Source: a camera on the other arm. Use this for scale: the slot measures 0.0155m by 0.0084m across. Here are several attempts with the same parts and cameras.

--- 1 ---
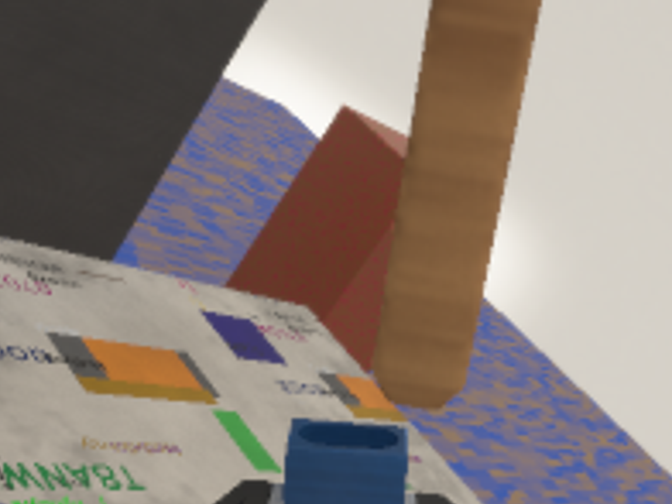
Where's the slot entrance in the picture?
(348, 435)
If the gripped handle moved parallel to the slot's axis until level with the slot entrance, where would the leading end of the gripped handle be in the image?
(409, 440)

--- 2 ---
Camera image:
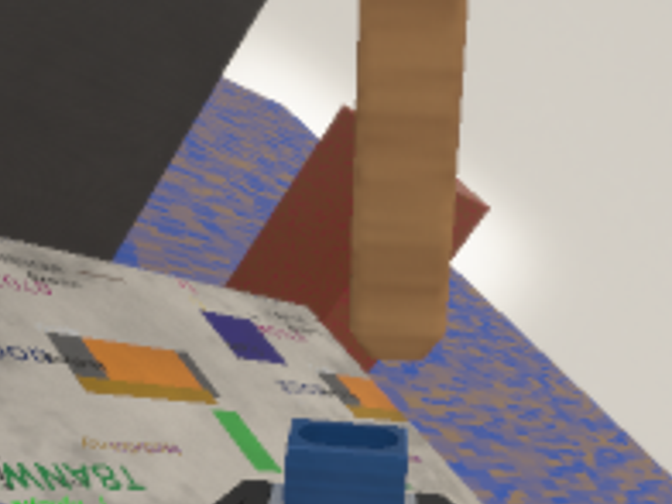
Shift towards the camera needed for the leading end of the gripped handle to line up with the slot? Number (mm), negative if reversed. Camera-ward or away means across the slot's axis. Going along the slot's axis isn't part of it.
-0.5
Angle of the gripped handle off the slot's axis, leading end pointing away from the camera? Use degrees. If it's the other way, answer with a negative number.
0
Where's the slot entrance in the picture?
(348, 435)
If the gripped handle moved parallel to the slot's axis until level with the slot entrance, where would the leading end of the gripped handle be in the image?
(388, 440)

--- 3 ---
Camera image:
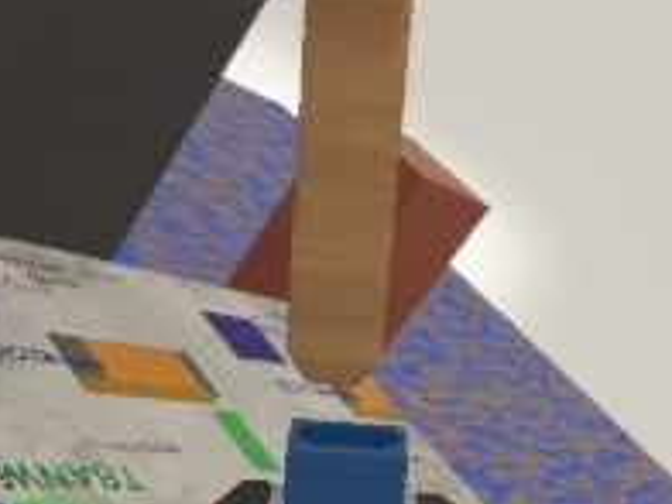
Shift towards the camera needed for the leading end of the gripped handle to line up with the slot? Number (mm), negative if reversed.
0.1
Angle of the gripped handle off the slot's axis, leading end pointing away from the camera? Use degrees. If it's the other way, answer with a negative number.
0
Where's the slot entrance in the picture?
(348, 435)
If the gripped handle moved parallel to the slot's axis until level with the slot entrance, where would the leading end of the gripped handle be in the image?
(328, 433)

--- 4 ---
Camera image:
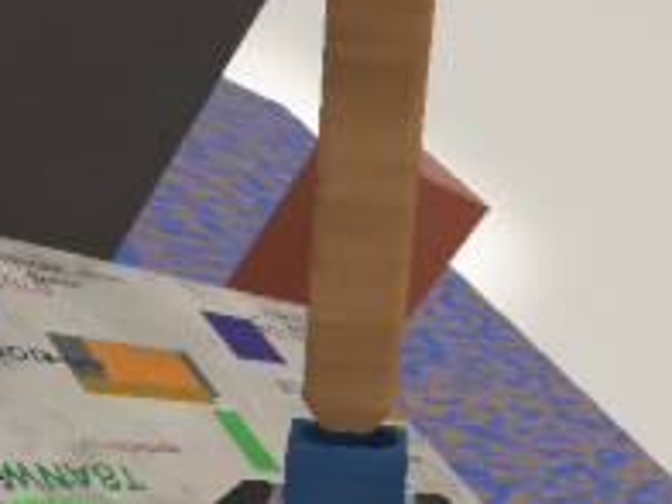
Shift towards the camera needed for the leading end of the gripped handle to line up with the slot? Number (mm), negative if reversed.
0.0
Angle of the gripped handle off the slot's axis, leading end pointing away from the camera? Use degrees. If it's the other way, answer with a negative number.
0
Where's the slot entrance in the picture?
(348, 435)
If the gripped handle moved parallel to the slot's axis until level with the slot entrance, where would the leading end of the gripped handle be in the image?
(346, 435)

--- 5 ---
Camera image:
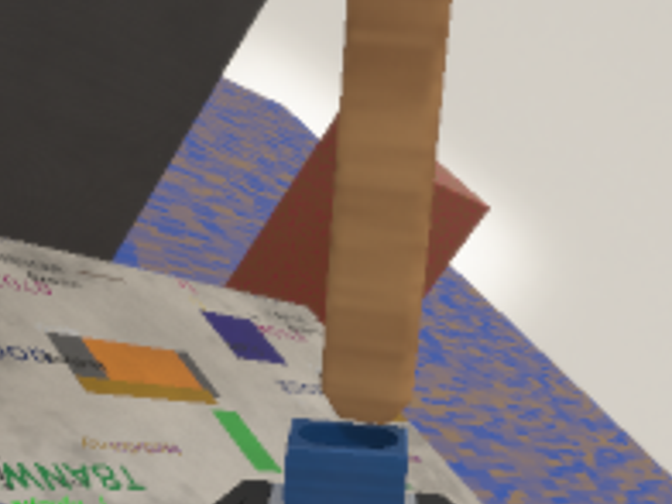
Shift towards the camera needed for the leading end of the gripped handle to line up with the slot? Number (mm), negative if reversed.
0.2
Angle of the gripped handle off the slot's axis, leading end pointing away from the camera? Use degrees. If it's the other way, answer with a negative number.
-4
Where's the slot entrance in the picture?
(348, 435)
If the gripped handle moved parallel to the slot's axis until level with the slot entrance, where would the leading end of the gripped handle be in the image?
(362, 436)

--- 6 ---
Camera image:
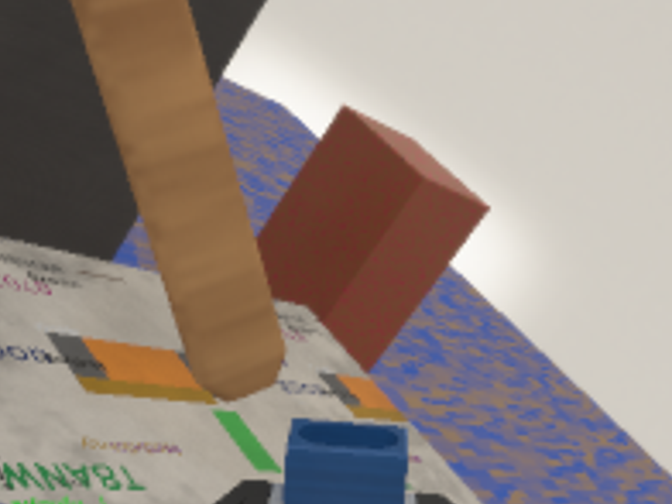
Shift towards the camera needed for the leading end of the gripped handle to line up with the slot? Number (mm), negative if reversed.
-3.9
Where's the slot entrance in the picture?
(348, 435)
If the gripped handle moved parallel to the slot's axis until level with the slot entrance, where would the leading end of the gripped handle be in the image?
(246, 440)

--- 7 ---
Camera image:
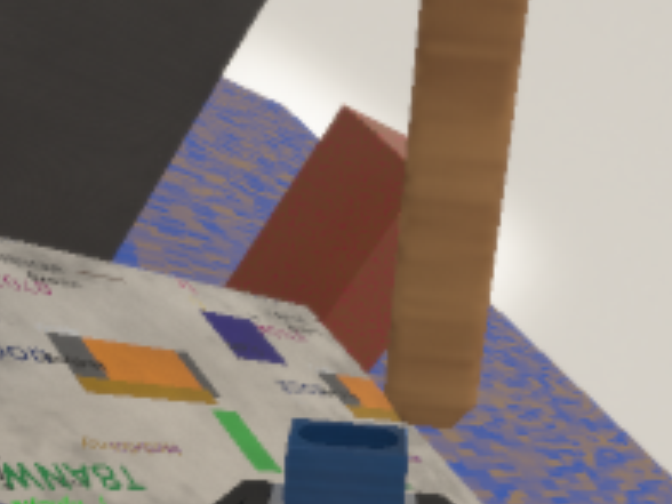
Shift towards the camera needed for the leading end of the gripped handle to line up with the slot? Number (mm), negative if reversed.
2.3
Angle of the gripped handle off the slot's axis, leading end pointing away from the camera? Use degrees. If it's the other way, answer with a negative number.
0
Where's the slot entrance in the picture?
(348, 435)
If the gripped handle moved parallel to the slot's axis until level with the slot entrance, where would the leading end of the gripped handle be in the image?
(426, 436)

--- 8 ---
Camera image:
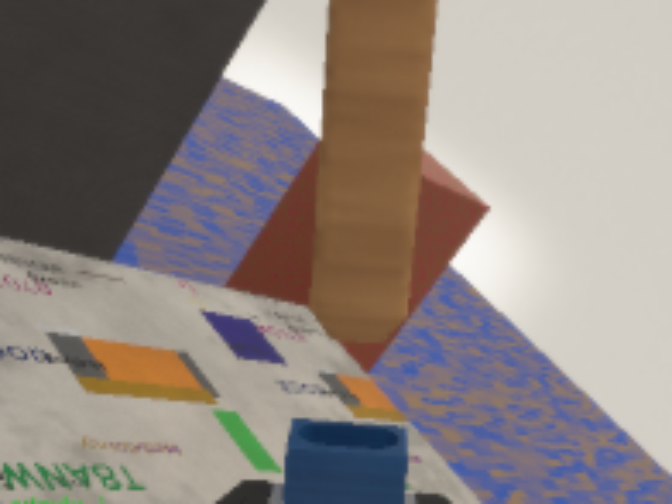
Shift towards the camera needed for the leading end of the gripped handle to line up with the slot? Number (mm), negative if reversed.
0.0
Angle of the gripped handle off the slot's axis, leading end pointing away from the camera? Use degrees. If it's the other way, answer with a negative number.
0
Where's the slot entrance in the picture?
(348, 435)
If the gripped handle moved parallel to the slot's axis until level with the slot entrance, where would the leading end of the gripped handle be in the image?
(348, 435)
